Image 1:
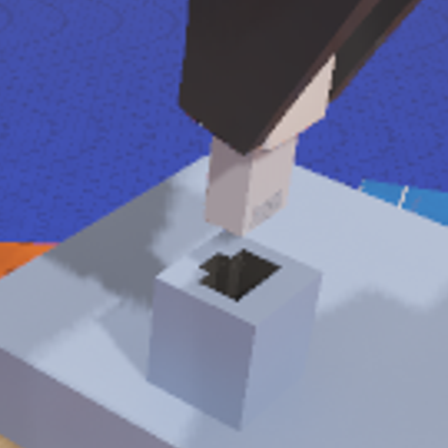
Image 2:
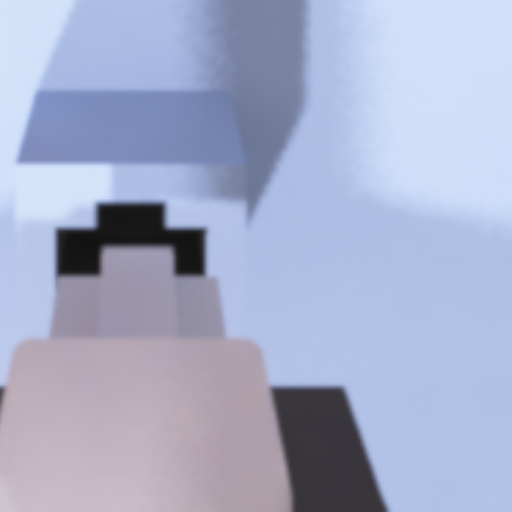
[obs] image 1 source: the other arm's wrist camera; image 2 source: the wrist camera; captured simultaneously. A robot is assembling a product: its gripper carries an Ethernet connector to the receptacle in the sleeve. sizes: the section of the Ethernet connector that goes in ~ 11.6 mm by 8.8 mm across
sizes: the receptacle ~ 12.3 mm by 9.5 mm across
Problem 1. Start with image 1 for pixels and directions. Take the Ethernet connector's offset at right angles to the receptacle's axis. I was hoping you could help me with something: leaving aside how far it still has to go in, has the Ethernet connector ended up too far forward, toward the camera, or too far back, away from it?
back

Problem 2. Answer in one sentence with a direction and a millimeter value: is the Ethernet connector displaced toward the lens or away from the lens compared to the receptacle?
It is displaced 0.9 mm away from the lens.

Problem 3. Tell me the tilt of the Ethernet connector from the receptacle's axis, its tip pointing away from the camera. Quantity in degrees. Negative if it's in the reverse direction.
0

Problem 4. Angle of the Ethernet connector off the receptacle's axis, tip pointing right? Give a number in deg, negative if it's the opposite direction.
0
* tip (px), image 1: [245, 214]
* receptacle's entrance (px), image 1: [240, 274]
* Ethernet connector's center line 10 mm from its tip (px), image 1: [253, 152]
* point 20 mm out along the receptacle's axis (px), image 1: [256, 154]
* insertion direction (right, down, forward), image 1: [-0.07, 0.78, 0.62]
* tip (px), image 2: [137, 318]
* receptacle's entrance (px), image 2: [130, 271]
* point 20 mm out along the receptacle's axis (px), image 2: [128, 405]
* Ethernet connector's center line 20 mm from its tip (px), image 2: [137, 484]
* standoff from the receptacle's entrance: 9.8 mm
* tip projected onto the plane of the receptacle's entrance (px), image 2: [137, 260]
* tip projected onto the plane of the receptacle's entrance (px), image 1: [237, 270]
